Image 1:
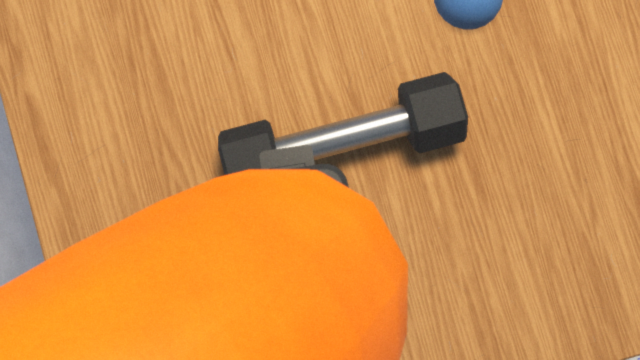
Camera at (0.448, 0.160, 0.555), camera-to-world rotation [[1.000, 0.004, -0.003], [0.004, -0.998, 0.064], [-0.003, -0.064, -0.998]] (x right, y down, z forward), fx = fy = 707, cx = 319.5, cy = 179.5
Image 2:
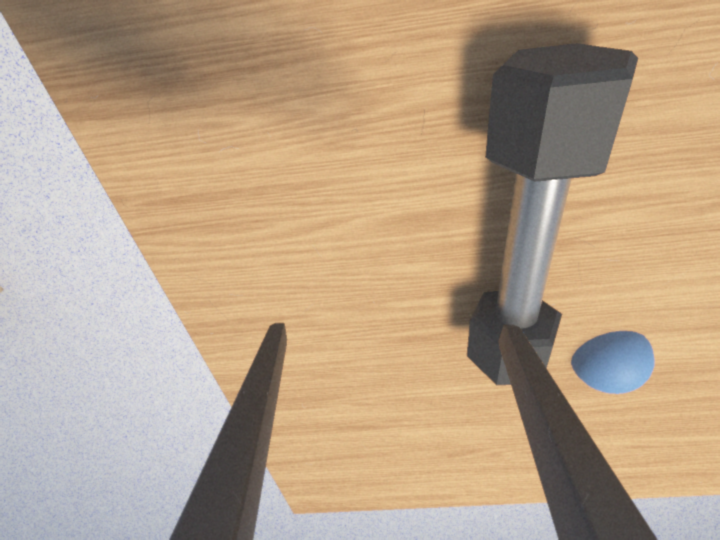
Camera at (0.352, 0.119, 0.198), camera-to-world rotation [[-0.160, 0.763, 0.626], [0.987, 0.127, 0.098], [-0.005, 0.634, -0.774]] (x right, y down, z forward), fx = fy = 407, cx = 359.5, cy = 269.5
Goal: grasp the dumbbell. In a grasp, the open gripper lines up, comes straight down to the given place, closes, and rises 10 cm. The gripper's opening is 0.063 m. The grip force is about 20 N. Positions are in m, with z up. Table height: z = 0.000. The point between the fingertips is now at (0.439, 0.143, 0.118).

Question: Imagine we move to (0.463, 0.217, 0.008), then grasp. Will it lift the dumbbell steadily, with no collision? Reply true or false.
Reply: true

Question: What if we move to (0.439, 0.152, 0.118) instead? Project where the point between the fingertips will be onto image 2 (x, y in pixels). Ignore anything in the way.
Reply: (424, 335)

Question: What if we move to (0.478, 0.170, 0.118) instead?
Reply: (444, 412)
